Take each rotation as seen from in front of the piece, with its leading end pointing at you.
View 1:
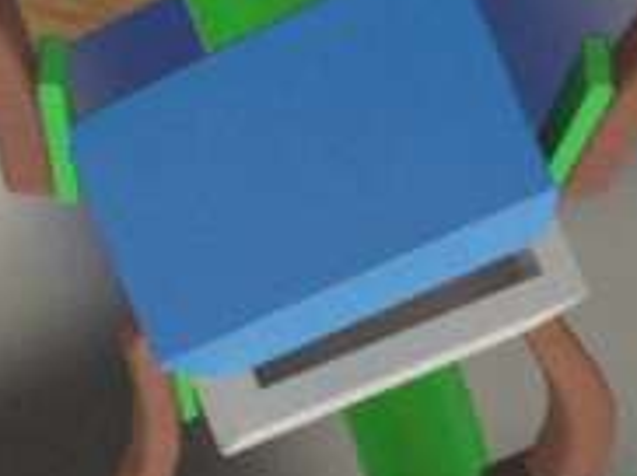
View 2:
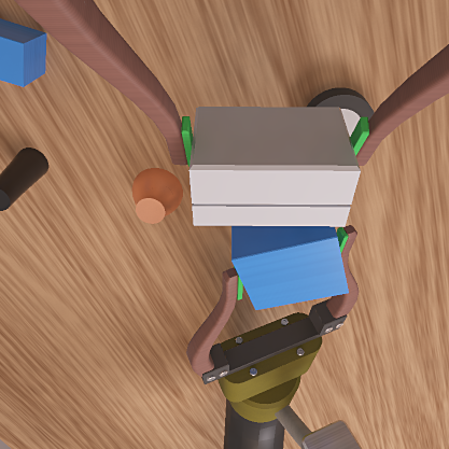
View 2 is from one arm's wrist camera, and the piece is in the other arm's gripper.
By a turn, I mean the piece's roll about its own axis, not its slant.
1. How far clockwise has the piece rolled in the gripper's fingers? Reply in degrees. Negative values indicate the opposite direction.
23
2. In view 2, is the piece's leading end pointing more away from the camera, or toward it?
toward
